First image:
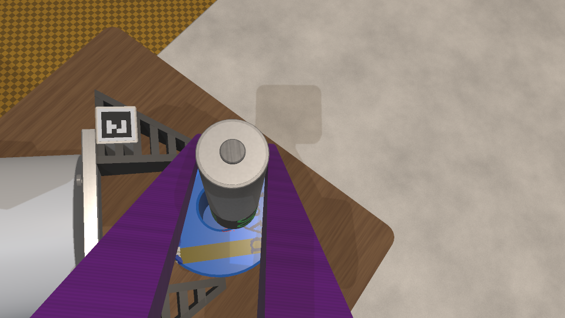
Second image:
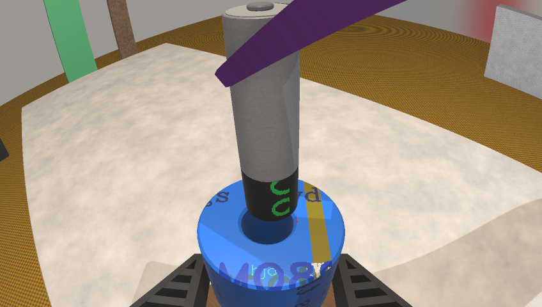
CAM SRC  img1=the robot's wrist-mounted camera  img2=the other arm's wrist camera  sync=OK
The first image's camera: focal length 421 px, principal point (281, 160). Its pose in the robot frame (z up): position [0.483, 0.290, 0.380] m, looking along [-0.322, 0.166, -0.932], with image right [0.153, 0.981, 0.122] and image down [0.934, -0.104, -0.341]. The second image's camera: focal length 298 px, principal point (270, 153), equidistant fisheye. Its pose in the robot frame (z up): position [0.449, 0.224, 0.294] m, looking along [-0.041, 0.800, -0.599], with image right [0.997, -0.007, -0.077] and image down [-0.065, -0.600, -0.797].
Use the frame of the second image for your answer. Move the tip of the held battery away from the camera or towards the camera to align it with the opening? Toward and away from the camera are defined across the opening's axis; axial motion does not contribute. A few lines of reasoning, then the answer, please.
Tip at (271, 201), opening at (267, 221)
Gap along the axis ≈ 5.4 mm
Pushed straight in, it lands at (271, 212)
Its miss has a component of 9.2 px away from the camera
Scale that way ≈ 2.08 px/mm
Offset = 9.2 / 2.08 = 4.4 mm
So: Towards

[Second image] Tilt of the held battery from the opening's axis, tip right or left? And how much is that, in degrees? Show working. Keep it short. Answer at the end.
Tip at (271, 201)
50 mm back along its center line: (263, 66)
If it were straight, that would be at (272, 64)
The difference has a component of 8.7 px left
At about 3.92 px/mm, that's 8.7 / 3.92 = 2.2 mm
Its tail end leans asin(2.2 / 50) = 3° that way, so its tip points right
So: Right, 3 deg

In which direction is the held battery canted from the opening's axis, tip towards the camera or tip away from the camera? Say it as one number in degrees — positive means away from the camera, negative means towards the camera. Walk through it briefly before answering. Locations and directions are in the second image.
If it were straight, the held battery would be seen about 44° from end-on
It's seen about 42° from end-on
Its tail end leans 44 - 42 = 2° towards the camera, so its tip points away from the camera
So: 2
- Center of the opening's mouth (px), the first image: (222, 205)
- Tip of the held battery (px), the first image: (233, 206)
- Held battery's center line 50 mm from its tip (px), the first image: (233, 169)
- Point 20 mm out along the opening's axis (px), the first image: (222, 196)
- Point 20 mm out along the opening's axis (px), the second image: (266, 179)
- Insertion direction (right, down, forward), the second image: [0.00, 0.80, 0.60]
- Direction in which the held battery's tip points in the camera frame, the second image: [0.04, 0.78, 0.62]
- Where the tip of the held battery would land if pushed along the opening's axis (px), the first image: (233, 208)
